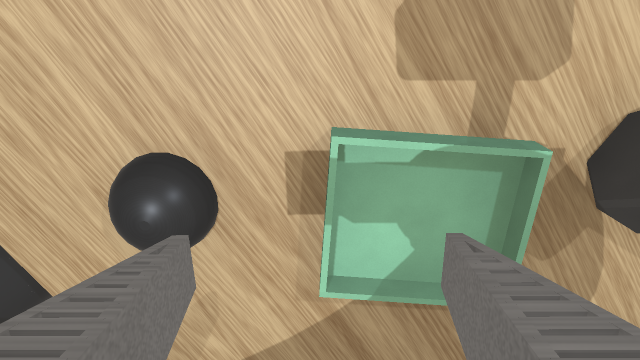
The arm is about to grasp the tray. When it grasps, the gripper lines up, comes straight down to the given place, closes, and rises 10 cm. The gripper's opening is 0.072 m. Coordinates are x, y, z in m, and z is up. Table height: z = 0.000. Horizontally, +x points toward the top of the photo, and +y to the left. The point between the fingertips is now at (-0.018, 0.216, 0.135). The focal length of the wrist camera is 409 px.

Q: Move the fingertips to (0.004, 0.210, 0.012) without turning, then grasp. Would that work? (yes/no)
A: no

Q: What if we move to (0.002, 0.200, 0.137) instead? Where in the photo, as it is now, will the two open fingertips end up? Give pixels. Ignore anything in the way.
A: (242, 203) and (514, 201)

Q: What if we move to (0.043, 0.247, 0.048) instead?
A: (168, 33) and (333, 30)

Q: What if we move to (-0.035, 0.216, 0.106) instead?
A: (222, 259) and (417, 258)

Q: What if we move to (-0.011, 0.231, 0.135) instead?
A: (138, 241) and (392, 239)

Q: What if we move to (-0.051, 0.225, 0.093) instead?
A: (211, 276) and (385, 275)

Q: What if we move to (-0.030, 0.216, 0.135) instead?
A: (196, 297) and (438, 296)

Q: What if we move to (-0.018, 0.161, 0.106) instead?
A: (372, 220) and (580, 218)
